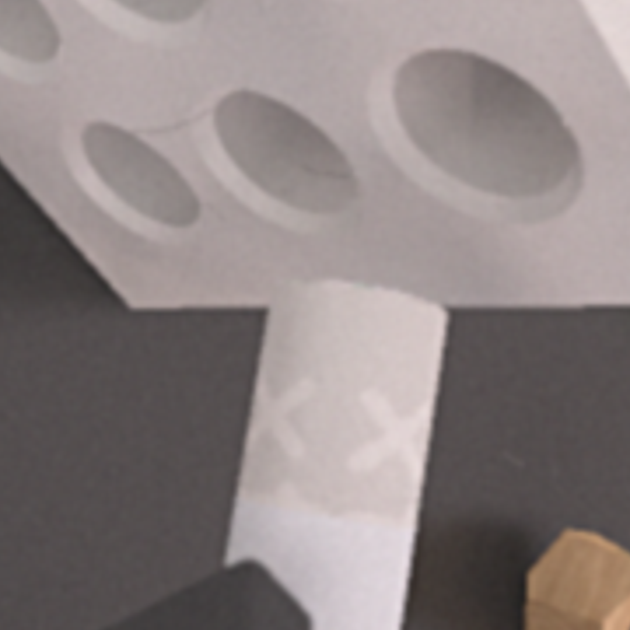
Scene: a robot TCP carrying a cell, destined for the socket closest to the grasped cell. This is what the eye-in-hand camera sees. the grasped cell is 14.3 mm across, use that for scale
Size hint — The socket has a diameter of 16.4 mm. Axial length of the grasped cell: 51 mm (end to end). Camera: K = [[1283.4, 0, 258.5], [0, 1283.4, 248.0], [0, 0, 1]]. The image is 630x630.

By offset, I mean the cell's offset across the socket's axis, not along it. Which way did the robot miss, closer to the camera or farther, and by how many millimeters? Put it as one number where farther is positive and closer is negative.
+7.2 mm

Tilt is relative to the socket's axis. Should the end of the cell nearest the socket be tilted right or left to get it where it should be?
right

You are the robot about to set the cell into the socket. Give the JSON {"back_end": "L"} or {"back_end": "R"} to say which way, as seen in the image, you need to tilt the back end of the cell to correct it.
{"back_end": "L"}

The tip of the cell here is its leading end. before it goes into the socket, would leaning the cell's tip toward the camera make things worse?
yes
